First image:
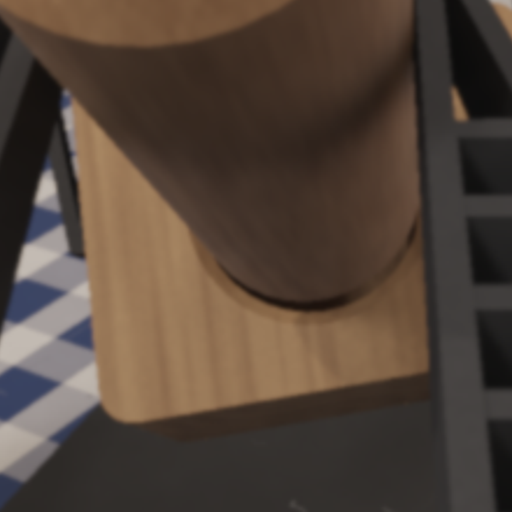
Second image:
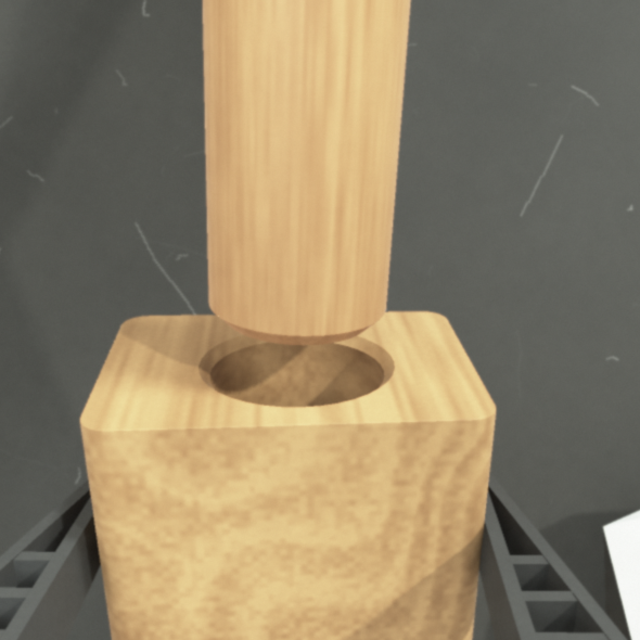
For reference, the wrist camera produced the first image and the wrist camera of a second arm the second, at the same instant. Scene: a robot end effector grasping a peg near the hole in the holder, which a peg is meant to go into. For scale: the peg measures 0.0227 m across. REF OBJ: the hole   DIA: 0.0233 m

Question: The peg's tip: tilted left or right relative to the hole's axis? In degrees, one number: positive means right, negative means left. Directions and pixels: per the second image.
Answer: -2
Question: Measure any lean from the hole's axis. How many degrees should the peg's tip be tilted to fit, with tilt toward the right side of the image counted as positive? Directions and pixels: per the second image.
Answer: 2°
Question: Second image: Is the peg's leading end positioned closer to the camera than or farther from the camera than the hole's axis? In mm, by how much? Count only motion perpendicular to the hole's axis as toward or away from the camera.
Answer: 0 mm
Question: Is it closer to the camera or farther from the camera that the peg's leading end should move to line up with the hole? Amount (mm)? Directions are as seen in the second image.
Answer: 0 mm
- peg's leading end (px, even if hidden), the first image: (307, 186)
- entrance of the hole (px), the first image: (309, 194)
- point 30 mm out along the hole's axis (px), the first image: (301, 138)
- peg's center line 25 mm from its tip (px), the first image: (288, 137)
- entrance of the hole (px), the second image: (297, 363)
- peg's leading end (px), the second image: (297, 317)
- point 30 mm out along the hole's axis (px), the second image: (294, 129)
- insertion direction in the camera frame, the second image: [-0.02, 0.90, 0.43]
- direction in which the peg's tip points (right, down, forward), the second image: [-0.06, 0.90, 0.43]
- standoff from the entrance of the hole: 6 mm
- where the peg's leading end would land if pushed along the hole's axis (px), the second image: (298, 362)
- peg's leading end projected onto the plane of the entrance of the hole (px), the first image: (309, 196)
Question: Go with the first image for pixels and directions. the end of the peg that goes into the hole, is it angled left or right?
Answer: right
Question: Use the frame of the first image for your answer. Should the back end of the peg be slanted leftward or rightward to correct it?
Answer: It should be slanted rightward.
